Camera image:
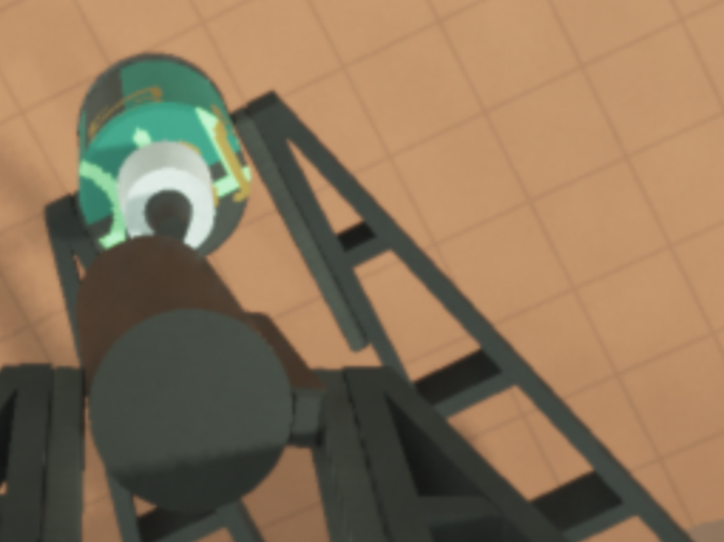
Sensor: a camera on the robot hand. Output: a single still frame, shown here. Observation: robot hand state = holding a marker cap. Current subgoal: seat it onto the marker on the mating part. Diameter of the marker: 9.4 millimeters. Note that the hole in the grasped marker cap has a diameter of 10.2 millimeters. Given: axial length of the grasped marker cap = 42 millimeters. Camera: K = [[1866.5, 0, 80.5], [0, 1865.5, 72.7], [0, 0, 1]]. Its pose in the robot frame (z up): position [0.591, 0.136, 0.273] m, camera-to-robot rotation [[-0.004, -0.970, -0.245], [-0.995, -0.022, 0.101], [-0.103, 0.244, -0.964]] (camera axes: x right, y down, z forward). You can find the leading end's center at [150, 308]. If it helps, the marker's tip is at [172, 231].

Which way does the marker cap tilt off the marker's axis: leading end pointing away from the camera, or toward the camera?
away
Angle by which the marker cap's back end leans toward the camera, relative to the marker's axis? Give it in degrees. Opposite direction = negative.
8
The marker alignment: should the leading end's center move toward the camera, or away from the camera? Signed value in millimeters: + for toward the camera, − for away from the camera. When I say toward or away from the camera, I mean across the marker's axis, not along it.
2.9
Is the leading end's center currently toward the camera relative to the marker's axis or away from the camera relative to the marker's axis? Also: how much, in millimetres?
away, 2.9 mm
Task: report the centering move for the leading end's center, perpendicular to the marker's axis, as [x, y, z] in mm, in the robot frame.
[3.3, -2.4, -0.5]
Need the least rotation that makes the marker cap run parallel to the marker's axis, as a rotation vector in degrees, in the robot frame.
[-1, -9, -1]
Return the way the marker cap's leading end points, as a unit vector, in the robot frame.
[-0.22, 0.12, -0.97]
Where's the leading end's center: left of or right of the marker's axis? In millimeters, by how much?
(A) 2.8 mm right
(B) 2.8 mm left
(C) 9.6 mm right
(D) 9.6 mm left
B
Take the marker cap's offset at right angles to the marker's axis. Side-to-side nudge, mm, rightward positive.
2.8 mm
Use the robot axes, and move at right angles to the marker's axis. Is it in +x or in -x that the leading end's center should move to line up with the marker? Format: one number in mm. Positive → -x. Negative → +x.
-3.3
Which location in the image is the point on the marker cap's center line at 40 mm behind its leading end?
[188, 405]
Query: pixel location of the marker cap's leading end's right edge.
[224, 297]
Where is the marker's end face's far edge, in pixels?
[174, 246]
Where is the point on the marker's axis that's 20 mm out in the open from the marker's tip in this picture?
[183, 296]
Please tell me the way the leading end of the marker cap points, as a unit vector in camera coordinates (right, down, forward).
[-0.02, -0.03, 1.00]
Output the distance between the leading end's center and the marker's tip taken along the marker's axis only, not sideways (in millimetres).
12.7 mm
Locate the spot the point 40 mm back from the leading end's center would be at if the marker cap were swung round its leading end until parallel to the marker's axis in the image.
[173, 499]
